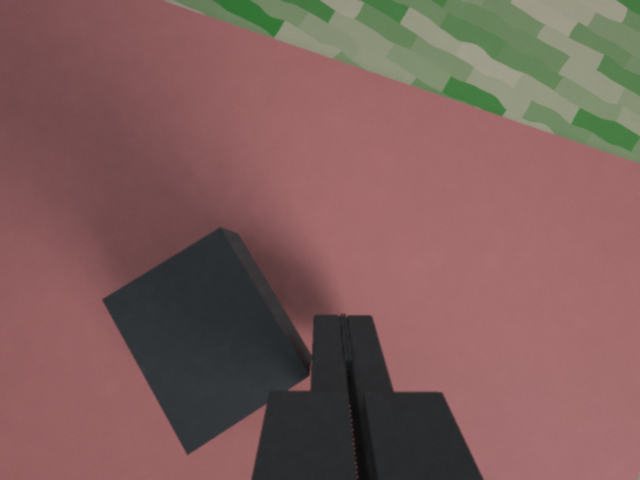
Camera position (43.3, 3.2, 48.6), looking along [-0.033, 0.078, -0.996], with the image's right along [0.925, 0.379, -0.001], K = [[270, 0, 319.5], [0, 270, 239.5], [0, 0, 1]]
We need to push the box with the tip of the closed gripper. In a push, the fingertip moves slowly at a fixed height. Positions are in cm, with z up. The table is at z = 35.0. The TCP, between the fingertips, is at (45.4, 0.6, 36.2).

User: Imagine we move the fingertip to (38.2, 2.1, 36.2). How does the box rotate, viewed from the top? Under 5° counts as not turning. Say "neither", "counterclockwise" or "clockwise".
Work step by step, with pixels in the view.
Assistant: The push goes from (342, 334) to (208, 243).
In the view, it goes mostly left.
The center of mass is at (216, 329).
The push's line passes above the center of mass.
Pushing left, above the center of mass, turns it counterclockwise.
Answer: counterclockwise
